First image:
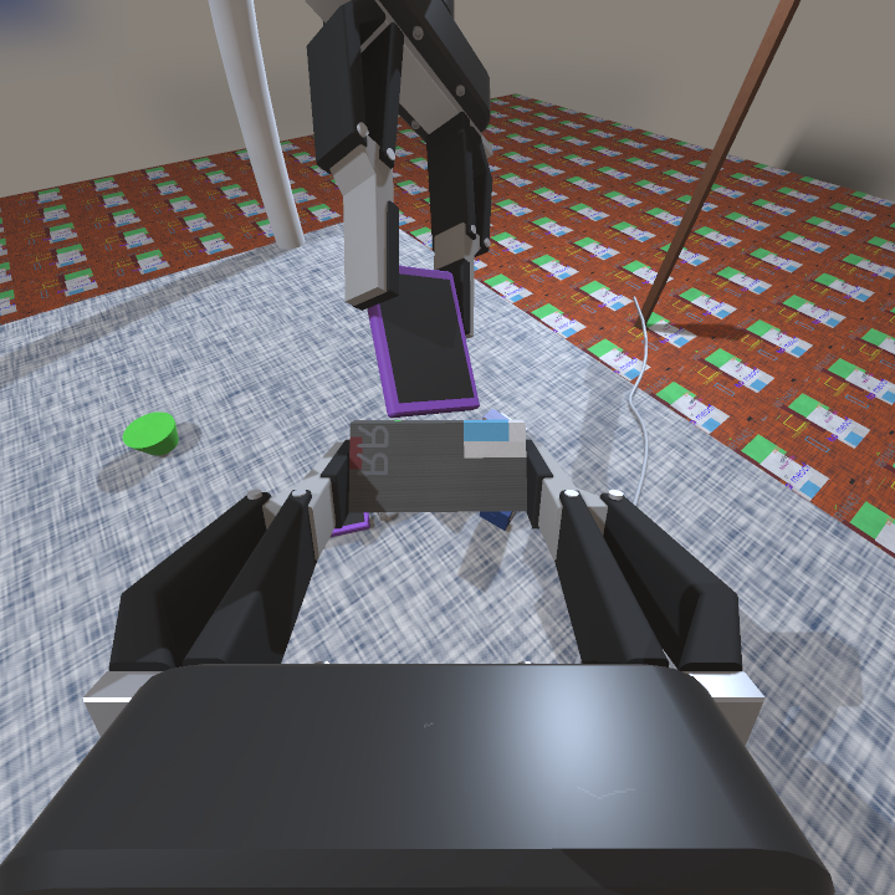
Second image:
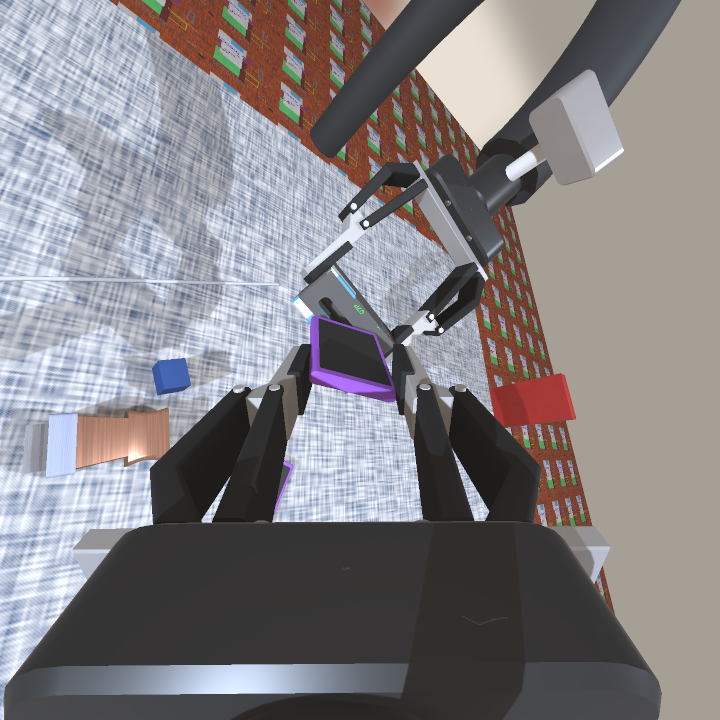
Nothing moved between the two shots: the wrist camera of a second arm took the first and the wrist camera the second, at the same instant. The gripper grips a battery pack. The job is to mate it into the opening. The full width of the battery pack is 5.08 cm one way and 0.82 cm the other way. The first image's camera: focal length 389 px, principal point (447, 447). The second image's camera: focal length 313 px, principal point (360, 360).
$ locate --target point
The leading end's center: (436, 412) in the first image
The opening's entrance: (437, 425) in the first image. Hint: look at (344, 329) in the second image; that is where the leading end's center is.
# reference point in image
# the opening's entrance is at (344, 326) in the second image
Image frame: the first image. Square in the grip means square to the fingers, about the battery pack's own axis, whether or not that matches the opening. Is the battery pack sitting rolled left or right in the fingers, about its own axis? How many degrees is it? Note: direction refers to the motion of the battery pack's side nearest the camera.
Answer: 22 degrees left

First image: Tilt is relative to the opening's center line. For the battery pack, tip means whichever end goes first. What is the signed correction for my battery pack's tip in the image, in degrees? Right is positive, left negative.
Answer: -11°

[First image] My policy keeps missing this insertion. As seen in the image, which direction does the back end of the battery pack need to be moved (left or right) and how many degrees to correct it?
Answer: Right, 11 degrees
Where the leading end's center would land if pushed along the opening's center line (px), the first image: (436, 425)
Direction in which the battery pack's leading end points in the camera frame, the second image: [-0.12, -0.52, 0.85]
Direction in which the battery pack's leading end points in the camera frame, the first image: [0.20, 0.98, -0.08]

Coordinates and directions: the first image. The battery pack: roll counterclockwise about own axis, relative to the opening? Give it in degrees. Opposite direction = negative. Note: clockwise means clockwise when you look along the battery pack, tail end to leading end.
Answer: 30
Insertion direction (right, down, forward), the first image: [0.01, 1.00, -0.08]
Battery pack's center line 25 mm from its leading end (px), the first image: (426, 363)
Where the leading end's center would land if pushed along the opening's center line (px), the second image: (344, 326)

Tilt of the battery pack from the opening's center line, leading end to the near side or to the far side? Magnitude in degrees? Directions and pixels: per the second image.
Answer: 8 degrees to the near side

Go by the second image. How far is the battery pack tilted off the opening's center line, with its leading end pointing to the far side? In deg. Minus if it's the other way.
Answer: -8
